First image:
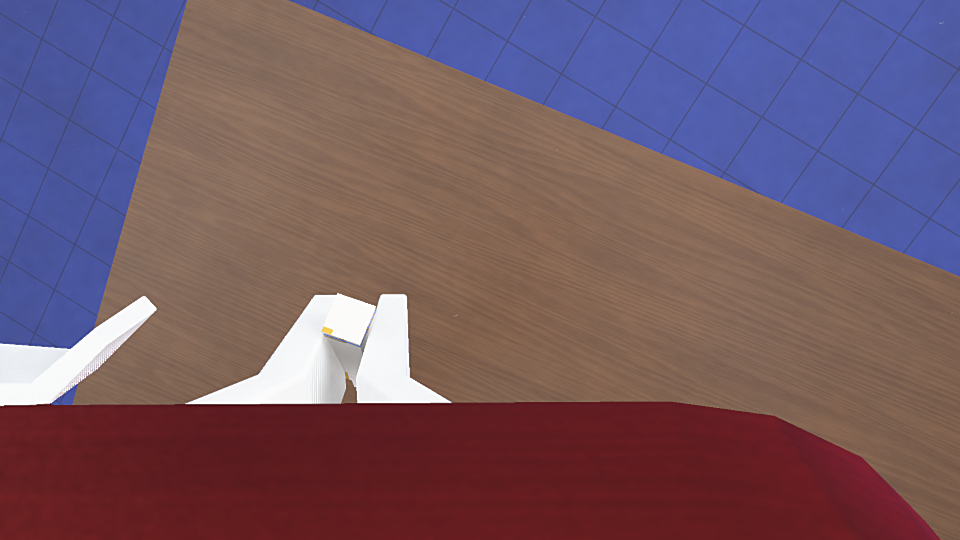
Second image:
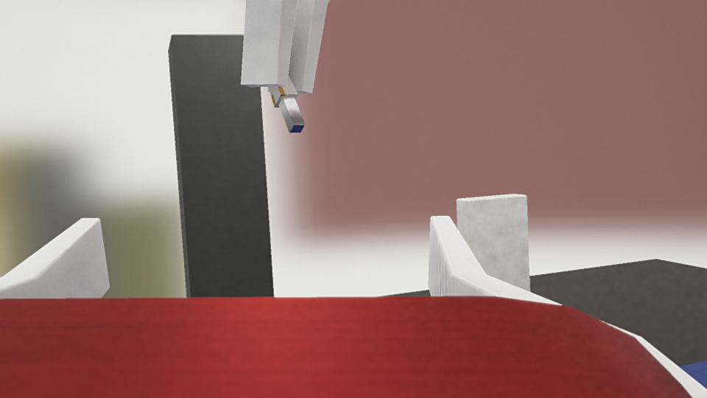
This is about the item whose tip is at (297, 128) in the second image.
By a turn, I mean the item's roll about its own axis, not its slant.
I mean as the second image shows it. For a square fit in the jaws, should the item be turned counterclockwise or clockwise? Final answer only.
clockwise

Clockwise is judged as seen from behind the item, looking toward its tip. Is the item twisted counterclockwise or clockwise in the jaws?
clockwise

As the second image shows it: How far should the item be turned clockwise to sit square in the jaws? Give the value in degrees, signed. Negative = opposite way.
19
